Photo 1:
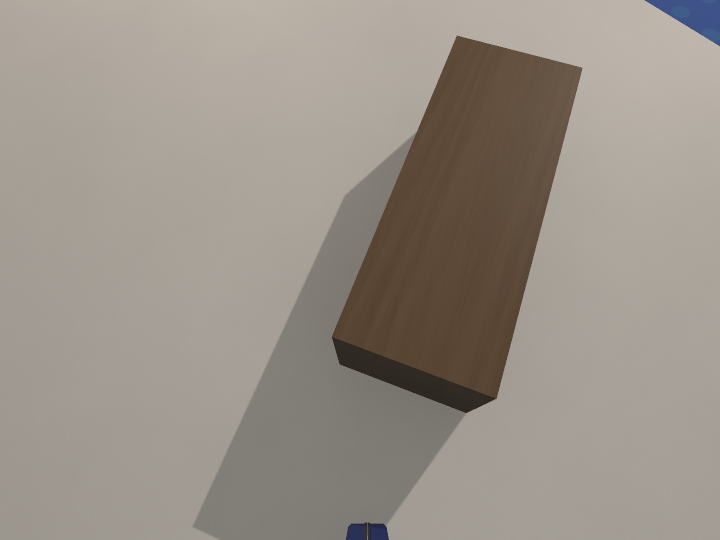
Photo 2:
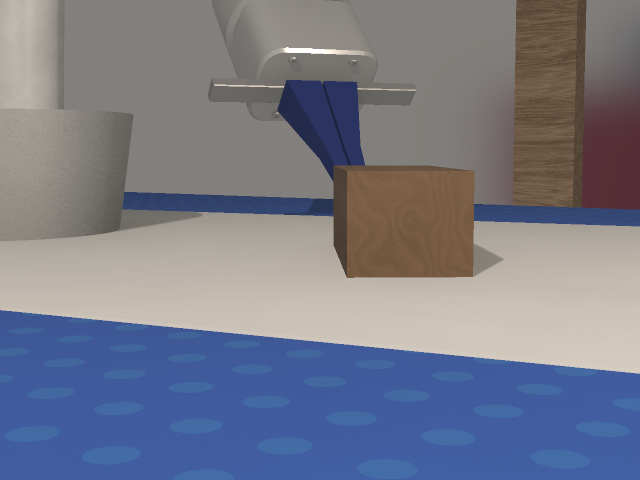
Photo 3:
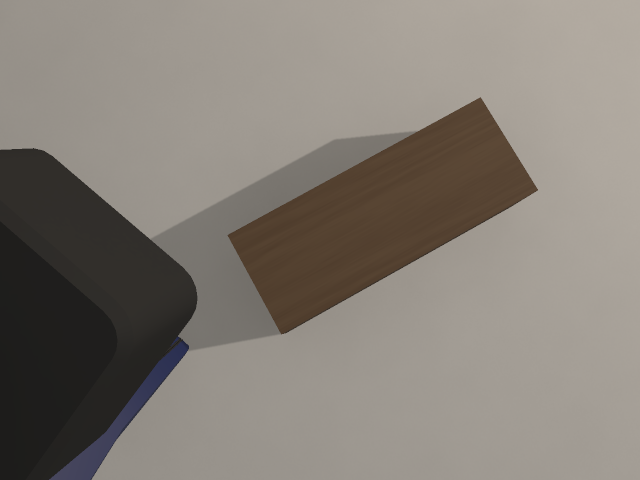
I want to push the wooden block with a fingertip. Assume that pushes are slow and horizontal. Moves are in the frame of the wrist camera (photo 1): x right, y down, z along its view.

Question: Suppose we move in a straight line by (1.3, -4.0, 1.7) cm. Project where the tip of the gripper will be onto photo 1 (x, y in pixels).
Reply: (410, 358)

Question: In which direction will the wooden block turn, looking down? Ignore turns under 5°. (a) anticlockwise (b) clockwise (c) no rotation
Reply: c

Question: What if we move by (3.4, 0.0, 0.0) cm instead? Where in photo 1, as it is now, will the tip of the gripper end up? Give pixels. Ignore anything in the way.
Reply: (499, 528)
